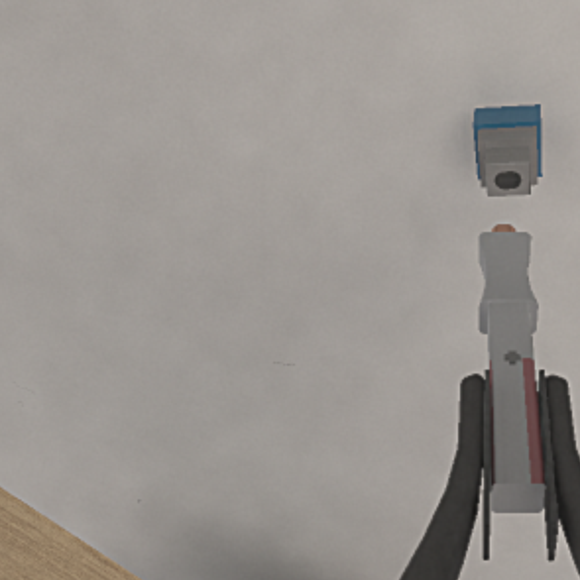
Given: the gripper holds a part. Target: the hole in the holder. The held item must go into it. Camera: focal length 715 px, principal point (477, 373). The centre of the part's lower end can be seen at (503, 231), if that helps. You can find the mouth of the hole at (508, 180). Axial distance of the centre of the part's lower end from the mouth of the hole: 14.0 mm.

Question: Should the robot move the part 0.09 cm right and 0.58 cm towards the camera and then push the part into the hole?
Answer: Not yet. Swing the part's tail end 2° left, pivoting on its tip. Twist it 5° counterclockwise, as seen from its tail end. Then make that move, and push it straight in.
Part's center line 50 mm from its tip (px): (511, 375)
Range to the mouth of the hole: 18.6 cm
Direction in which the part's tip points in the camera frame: [0.00, -0.70, 0.72]
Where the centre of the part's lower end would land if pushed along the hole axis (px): (504, 201)
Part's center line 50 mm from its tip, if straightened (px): (500, 375)
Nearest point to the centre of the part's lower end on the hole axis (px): (507, 210)
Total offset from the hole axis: 0.59 cm
